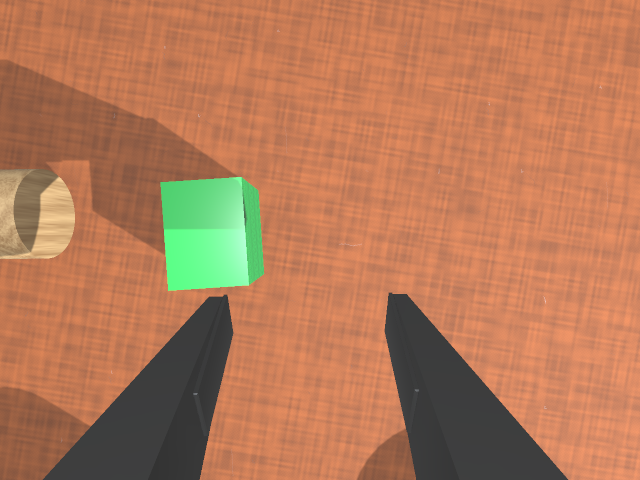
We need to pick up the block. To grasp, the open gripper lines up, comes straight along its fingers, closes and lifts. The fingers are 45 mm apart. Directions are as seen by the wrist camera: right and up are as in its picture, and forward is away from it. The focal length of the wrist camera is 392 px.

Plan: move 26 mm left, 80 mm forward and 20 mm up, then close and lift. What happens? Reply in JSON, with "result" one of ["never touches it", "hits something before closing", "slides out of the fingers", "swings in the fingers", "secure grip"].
{"result": "hits something before closing"}

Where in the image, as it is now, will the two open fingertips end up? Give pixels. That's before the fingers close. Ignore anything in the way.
[214, 242] and [305, 241]
